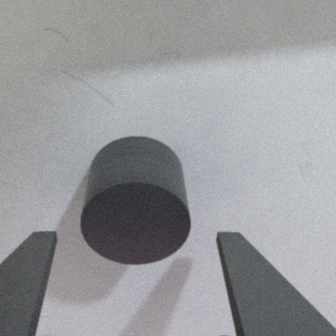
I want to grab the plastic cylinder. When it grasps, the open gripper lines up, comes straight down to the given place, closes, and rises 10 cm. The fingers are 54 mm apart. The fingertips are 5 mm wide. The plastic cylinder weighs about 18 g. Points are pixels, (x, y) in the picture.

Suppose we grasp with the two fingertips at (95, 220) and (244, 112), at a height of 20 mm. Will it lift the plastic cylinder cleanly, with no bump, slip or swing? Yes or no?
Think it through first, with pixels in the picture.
Way in: a finger hits the plastic cylinder at (89, 227).
Answer: No
